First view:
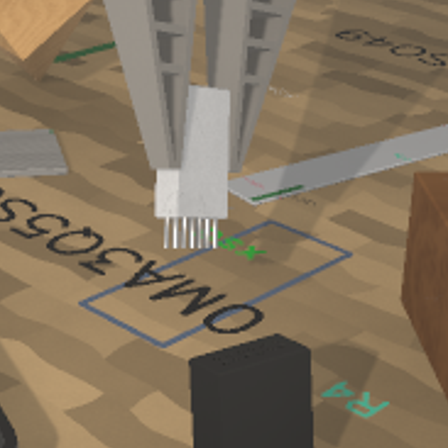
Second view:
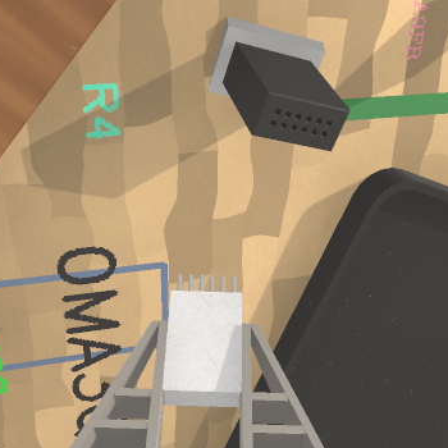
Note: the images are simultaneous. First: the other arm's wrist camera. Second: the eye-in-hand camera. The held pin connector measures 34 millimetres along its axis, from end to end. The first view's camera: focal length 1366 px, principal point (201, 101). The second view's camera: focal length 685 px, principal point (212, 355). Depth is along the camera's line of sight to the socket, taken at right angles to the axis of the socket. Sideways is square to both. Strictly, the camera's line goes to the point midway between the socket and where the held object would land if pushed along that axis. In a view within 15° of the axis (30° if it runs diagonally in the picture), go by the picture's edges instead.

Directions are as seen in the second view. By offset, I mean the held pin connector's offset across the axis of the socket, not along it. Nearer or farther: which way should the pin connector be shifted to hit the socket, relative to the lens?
Nearer
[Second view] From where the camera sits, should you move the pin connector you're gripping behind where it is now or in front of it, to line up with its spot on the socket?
In front
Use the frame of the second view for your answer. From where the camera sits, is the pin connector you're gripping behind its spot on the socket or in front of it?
Behind
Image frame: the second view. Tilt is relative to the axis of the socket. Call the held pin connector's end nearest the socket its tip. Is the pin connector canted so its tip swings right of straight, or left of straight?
Right
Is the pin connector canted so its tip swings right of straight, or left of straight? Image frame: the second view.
Right
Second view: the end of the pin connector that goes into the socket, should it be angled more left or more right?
left
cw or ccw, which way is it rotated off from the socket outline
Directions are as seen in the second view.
ccw
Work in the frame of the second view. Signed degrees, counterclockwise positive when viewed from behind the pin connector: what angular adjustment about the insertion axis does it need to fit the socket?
-18
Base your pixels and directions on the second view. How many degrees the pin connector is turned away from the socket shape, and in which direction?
18° counterclockwise
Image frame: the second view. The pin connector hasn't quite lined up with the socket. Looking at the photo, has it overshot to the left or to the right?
It has overshot to the left.
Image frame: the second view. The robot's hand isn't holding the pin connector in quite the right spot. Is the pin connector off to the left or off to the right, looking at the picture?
It's off to the left.
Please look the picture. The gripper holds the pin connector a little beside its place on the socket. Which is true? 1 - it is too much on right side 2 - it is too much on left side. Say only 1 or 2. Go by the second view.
2
